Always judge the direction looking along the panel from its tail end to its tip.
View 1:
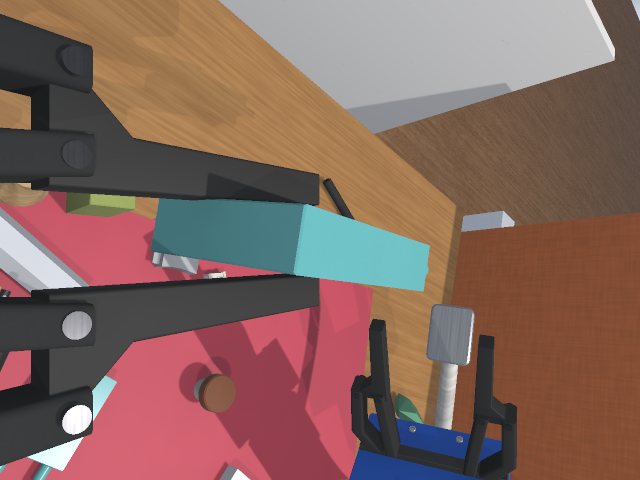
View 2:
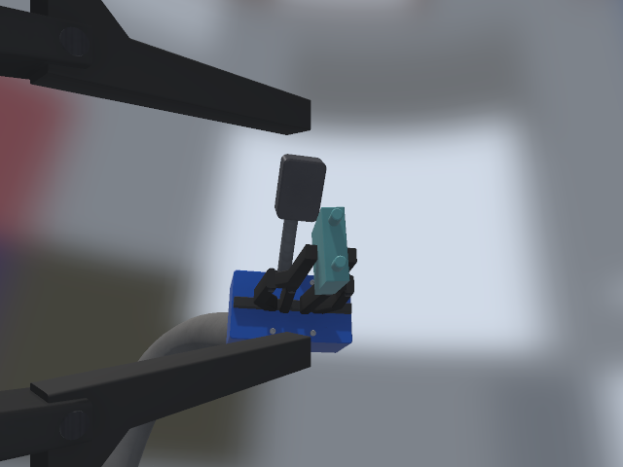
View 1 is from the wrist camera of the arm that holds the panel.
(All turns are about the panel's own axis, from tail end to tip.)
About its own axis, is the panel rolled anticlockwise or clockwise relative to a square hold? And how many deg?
5° clockwise
